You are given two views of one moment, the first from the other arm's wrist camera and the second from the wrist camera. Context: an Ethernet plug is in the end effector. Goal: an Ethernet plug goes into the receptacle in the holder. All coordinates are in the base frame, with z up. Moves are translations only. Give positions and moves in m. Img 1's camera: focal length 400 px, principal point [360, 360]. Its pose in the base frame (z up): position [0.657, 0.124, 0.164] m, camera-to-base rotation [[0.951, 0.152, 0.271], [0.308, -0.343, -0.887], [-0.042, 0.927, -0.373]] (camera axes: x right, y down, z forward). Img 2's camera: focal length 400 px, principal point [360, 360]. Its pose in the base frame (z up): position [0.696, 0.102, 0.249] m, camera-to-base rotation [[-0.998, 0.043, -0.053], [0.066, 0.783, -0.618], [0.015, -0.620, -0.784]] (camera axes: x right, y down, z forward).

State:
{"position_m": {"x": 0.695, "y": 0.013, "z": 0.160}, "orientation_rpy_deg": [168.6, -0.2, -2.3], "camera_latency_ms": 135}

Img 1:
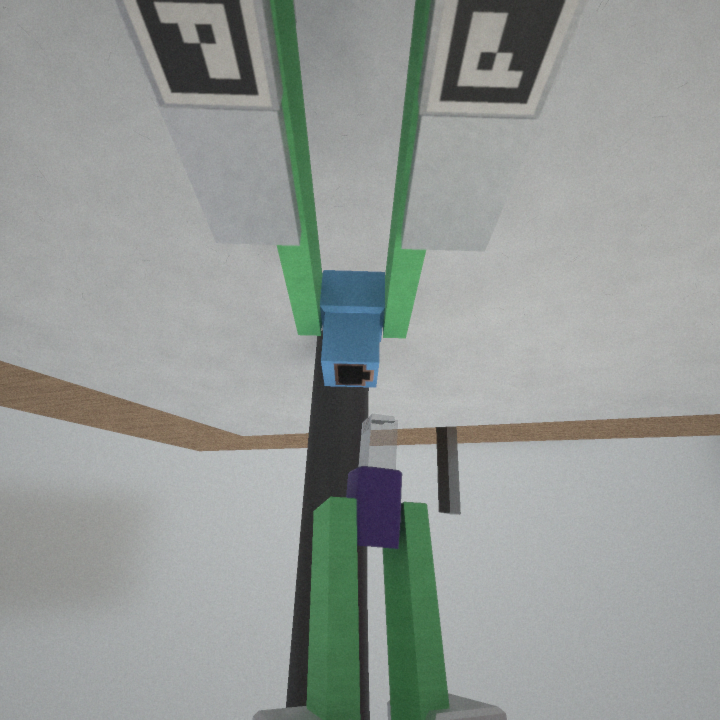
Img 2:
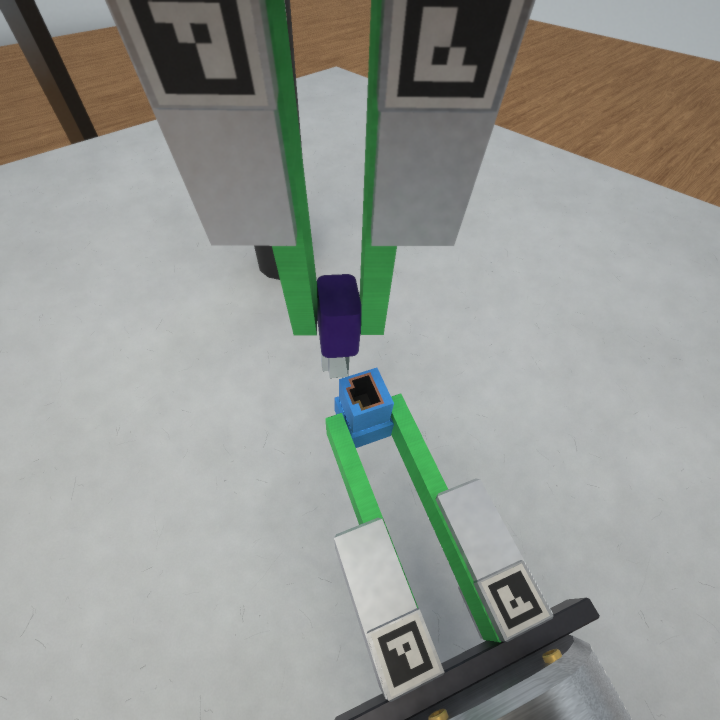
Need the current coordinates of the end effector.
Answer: {"x": 0.695, "y": 0.013, "z": 0.160}

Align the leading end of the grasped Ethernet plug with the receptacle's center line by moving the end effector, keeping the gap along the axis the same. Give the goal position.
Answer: {"x": 0.684, "y": 0.019, "z": 0.159}

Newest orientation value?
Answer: [168.6, -0.2, -2.3]

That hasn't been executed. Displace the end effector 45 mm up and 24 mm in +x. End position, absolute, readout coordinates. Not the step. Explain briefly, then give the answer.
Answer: Now at {"x": 0.695, "y": 0.013, "z": 0.160}
Move by {"x": 0.024, "y": 0.000, "z": 0.045}
x: 0.695 + 0.024 = 0.719
y: 0.013 + 0.000 = 0.013
z: 0.160 + 0.045 = 0.205
Final answer: {"x": 0.719, "y": 0.013, "z": 0.205}
